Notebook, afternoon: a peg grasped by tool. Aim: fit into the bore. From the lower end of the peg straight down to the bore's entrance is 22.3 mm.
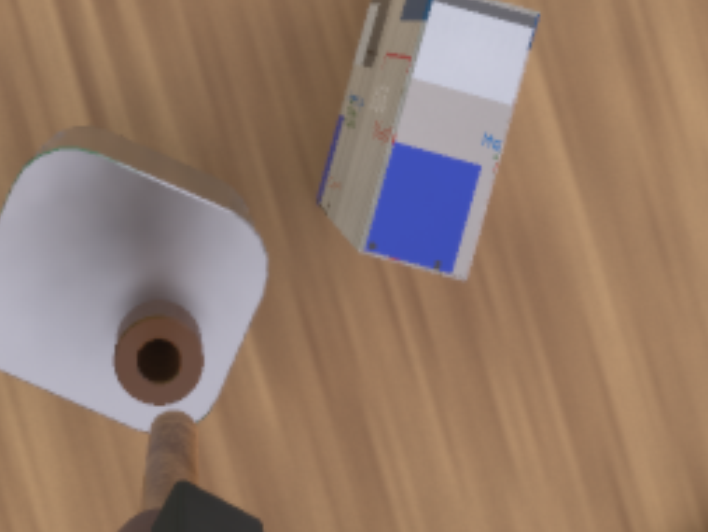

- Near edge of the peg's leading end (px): (173, 409)

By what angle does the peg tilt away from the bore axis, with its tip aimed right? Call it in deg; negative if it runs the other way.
2
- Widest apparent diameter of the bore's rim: 44 px
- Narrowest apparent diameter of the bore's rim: 43 px
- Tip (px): (173, 435)
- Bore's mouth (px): (158, 361)
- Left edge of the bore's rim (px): (136, 361)

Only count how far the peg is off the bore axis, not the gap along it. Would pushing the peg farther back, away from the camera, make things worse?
Yes
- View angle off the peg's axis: 19°
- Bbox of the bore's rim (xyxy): [136, 339, 180, 383]
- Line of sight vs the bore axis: 18°
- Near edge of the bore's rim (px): (158, 339)

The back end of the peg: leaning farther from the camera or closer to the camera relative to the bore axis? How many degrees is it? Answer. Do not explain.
Closer, 3°

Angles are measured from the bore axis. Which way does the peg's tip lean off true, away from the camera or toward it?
Away
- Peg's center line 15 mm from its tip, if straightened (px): (175, 490)
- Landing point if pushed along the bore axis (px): (171, 373)
